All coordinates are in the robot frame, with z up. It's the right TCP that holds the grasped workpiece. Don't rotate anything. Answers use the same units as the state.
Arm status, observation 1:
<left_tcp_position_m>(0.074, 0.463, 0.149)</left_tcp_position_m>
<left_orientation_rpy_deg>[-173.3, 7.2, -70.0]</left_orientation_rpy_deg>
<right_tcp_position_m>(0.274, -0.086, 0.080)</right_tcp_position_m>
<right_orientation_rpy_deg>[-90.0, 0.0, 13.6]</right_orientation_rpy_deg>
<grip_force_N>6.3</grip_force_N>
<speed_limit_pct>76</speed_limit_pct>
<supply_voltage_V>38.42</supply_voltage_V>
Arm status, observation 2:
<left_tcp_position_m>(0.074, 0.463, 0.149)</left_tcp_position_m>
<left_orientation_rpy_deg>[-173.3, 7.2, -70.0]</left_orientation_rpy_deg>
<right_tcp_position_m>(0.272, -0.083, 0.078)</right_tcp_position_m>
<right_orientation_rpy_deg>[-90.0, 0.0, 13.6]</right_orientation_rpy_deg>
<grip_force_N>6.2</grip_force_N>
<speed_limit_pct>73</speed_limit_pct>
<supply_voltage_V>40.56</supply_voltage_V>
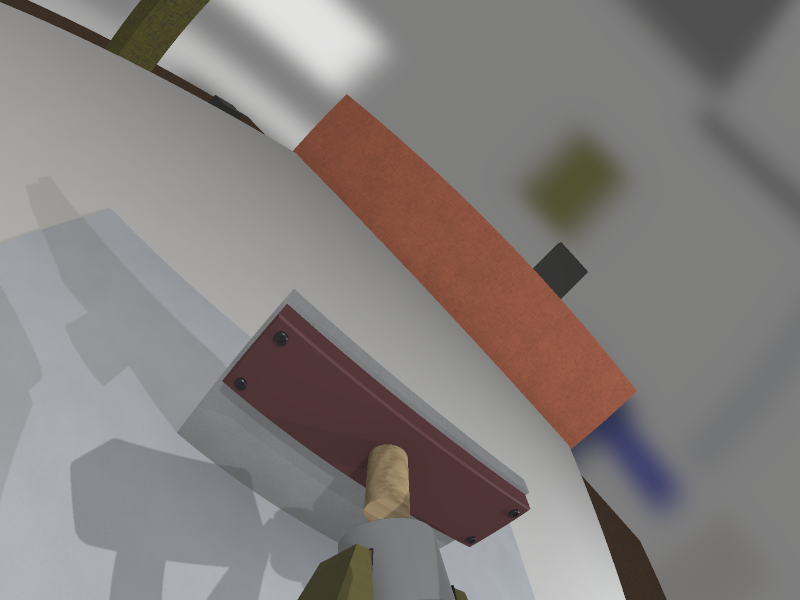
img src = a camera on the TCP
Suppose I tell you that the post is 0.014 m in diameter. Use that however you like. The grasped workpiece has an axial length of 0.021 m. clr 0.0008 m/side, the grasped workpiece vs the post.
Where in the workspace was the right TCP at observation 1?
(0.274, -0.086, 0.080)
